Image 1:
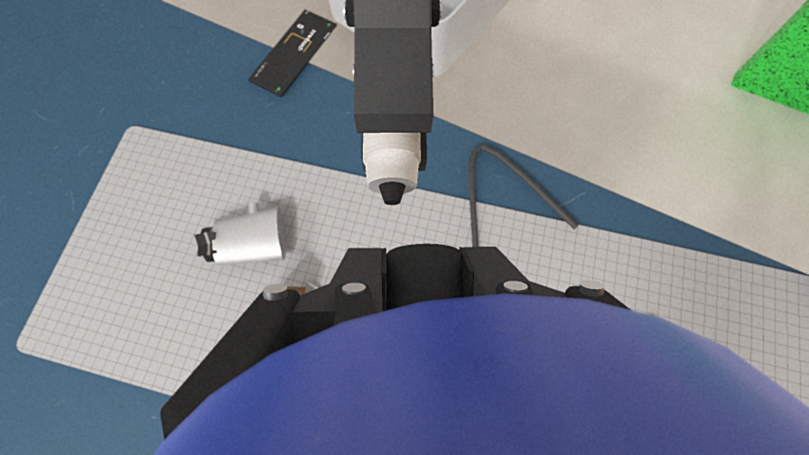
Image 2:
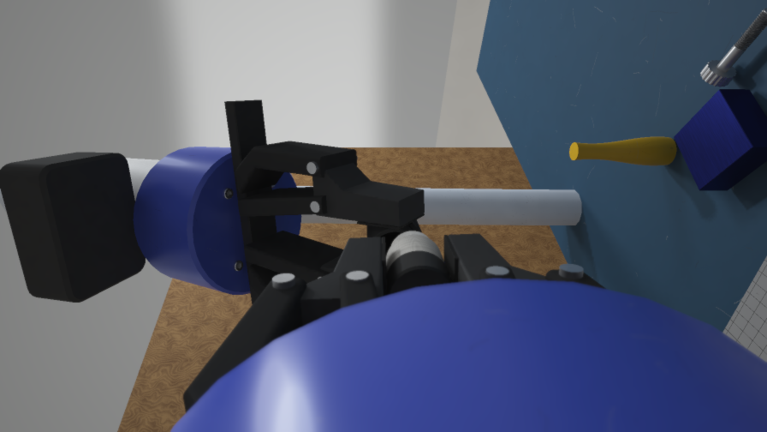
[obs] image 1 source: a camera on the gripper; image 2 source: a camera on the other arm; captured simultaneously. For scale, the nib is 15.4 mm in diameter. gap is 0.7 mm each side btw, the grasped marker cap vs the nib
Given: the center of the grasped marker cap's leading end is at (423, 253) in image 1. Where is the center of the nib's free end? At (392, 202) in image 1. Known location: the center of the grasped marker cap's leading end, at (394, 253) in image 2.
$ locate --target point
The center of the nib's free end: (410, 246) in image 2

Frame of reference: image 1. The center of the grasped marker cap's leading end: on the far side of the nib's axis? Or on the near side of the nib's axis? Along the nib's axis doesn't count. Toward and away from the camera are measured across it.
Near side

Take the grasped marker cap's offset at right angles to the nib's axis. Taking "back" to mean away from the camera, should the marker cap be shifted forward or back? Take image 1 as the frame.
back

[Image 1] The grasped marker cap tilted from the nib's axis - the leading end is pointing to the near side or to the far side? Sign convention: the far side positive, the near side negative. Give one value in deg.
2
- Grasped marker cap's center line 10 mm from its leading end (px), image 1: (424, 291)
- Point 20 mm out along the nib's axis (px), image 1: (392, 273)
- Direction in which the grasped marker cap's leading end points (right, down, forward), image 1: [-0.01, -0.95, 0.31]
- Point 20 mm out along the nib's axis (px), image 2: (407, 228)
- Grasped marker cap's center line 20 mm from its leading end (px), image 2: (390, 236)
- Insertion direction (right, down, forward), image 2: [0.01, 0.27, -0.96]
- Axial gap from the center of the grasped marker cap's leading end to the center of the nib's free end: 15.8 mm
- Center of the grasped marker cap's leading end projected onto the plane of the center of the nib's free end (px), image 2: (395, 270)
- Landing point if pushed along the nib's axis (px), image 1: (422, 196)

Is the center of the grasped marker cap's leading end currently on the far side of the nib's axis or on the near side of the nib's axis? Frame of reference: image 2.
Far side
